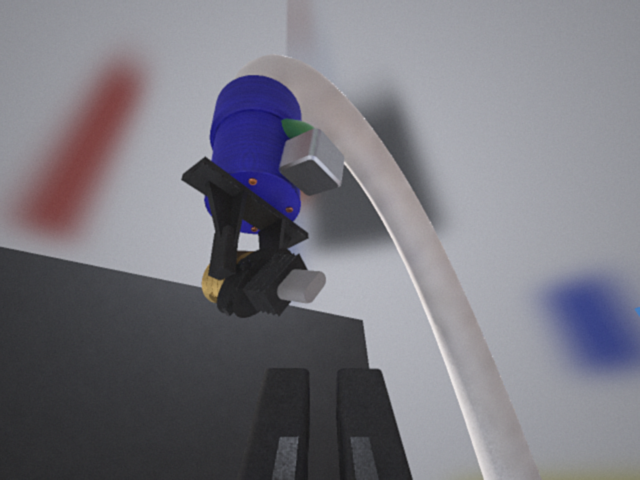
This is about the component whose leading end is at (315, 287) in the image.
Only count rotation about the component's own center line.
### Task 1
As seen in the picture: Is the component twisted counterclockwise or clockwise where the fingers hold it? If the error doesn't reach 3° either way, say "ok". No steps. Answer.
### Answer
Clockwise
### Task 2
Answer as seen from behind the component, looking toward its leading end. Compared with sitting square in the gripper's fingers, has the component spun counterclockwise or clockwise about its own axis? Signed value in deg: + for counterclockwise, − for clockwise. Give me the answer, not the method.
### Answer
+28
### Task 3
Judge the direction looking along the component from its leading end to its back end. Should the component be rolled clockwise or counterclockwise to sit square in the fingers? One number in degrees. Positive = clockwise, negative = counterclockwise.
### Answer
-28
